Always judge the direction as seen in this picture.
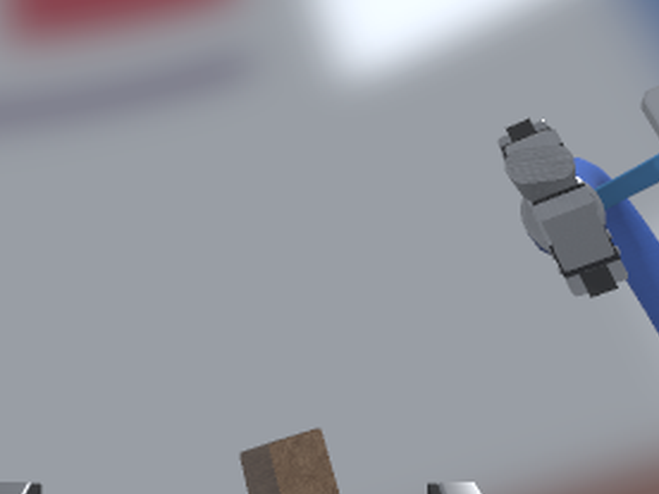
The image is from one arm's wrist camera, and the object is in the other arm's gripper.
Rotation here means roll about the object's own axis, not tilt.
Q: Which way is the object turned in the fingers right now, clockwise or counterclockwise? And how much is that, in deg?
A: 15° clockwise
